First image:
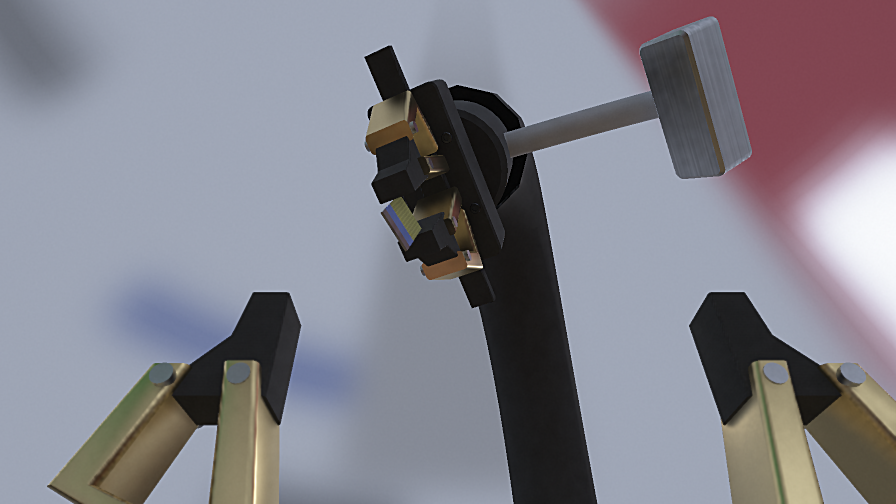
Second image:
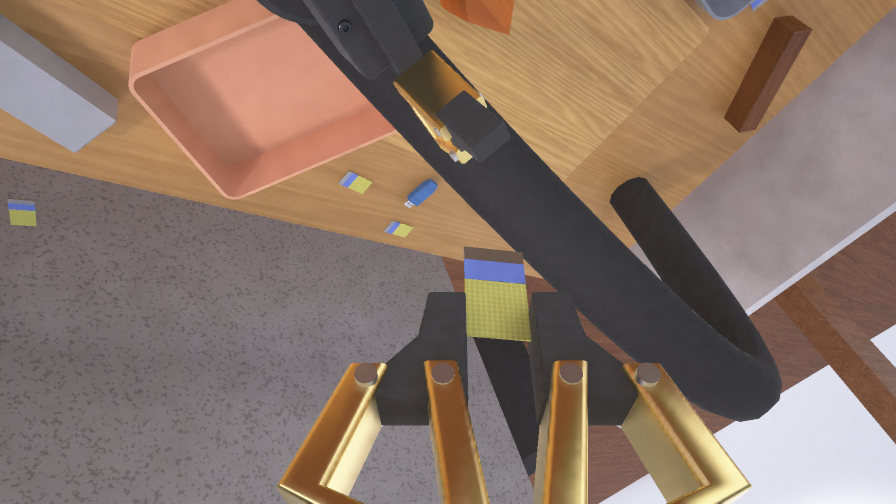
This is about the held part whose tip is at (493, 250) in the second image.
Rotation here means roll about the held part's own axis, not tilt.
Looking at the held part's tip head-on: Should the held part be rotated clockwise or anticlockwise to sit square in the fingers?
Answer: Clockwise
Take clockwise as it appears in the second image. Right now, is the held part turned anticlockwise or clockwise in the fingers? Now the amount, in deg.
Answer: Clockwise, 9 degrees
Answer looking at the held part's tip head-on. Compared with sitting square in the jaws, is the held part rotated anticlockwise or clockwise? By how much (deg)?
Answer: Anticlockwise, 9 degrees
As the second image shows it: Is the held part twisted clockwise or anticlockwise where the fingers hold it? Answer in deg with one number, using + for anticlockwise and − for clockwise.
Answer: -9
